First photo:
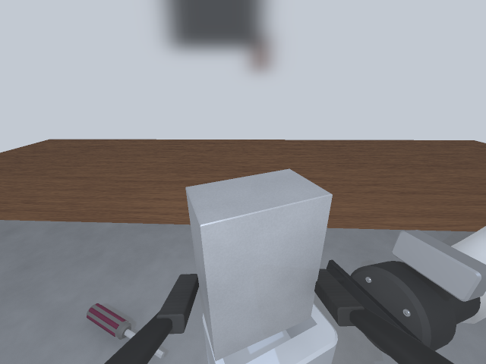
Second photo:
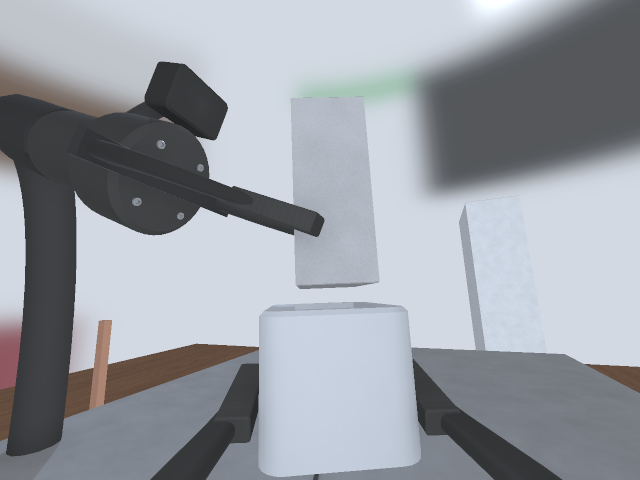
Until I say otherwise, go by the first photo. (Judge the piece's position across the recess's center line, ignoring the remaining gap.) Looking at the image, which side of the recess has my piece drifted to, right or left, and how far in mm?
Left, 4.8 mm
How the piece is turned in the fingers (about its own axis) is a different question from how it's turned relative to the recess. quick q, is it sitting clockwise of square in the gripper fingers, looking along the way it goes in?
no
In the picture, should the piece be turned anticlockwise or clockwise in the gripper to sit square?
clockwise
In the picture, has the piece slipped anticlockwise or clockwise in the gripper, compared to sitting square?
anticlockwise
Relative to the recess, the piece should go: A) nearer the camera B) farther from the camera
B
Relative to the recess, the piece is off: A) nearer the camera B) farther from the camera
A
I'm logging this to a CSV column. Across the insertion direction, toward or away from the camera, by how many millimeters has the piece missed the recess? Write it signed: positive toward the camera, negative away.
1.3
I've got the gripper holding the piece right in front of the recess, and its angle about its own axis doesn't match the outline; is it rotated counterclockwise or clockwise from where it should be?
It's rotated 3.1° clockwise from where it should be.
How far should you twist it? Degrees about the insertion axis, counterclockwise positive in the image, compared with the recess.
+3.1
